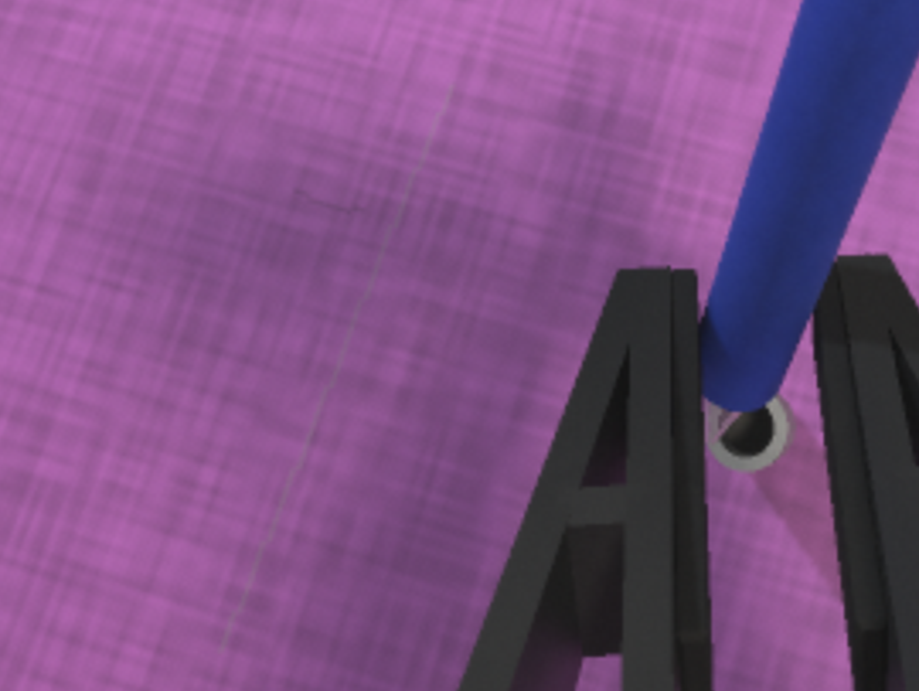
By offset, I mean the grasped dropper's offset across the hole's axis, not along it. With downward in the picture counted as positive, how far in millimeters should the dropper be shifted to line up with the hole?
-1 mm
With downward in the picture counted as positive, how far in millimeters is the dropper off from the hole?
+1 mm
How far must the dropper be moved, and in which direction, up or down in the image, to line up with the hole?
1 mm up
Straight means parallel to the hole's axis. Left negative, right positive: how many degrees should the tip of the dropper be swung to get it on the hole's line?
13°
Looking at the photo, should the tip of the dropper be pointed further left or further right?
It should be pointed further right.
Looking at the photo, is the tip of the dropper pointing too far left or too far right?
It's pointing too far left.
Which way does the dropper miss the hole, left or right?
left
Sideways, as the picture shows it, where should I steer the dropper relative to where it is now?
Further right
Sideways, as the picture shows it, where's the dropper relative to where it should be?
Too far left
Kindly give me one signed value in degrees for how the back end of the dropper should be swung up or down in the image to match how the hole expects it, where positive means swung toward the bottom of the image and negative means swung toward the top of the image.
+24°
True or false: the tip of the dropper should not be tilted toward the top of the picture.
False
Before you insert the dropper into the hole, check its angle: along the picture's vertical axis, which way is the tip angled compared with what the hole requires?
Down
